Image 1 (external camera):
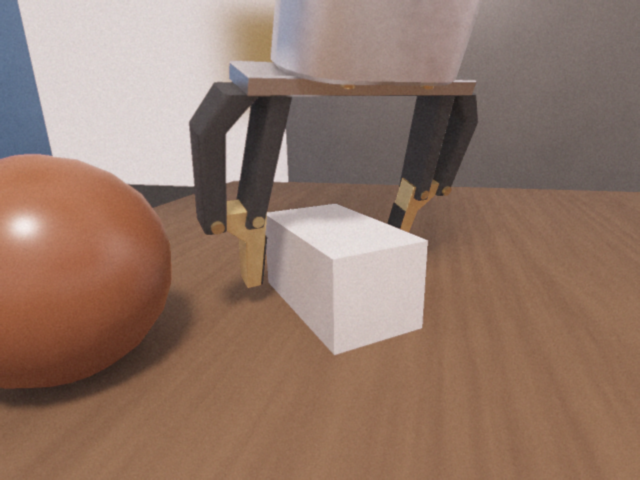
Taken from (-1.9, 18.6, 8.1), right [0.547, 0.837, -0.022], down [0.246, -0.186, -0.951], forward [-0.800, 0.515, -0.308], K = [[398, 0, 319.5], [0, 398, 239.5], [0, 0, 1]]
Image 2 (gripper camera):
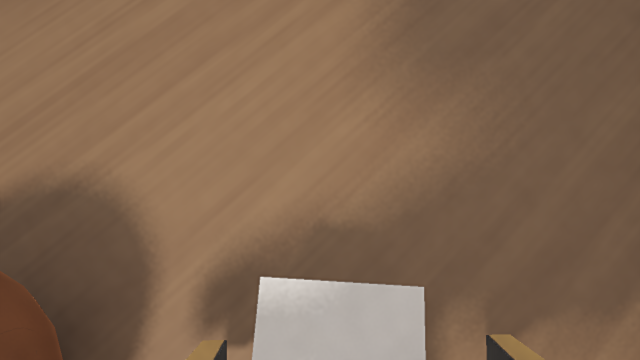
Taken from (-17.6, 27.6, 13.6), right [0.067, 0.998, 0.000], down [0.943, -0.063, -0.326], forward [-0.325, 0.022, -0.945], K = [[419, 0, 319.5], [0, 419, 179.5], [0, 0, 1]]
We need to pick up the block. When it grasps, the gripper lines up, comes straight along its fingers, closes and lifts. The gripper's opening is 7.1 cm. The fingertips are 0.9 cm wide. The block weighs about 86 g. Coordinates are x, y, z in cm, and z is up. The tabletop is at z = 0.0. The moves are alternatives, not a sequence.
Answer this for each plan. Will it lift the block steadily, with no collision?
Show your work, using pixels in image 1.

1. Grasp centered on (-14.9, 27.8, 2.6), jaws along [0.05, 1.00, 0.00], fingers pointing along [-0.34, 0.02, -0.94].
Open fingertips: (256, 264) and (400, 233)
Their height above the table: 2.6 cm
Way in: clear.
The fingers overlap it by 1.2 cm from their tips.
Width at the pads: 3.9 cm
Once gripped, the pads press on it about 5° from head-on.
Weight: about 86 g
Center of mass: (335, 264)
The pads can hold that.
Answer: Yes

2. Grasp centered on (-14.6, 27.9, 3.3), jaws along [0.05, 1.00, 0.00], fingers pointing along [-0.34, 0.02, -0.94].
Open fingertips: (261, 248) and (407, 219)
Their height above the table: 3.3 cm
Way in: clear.
The fingers overlap it by 0.5 cm from their tips.
Width at the pads: 3.8 cm
Once gripped, the pads press on it head-on.
Weight: about 86 g
Center of mass: (335, 264)
The pads can hold that.
Answer: Yes

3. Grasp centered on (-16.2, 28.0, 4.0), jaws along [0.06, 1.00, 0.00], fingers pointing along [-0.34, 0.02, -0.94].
Open fingertips: (244, 219) and (385, 198)
Their height above the table: 4.0 cm
Way in: clear.
Between the pads: nothing. They close 0.3 cm short of it.
Answer: No

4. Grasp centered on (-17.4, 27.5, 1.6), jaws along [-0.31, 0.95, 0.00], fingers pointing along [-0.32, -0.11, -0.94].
Open fingertips: (244, 278) and (344, 235)
Their height above the table: 1.6 cm
Way in: clear.
The fingers overlap it by 2.2 cm from their tips.
Width at the pads: 4.6 cm
Once gripped, the pads press on it about 10° from head-on.
Weight: about 86 g
Center of mass: (335, 264)
The pads can hold that.
Answer: Yes

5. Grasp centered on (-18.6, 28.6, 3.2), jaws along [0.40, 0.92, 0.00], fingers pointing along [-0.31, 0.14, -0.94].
Open fingertips: (235, 217) and (375, 208)
Their height above the table: 3.2 cm
Way in: clear.
The fingers overlap it by 0.5 cm from their tips.
They only catch its edge, so the first finger pushes it aside.
Answer: No
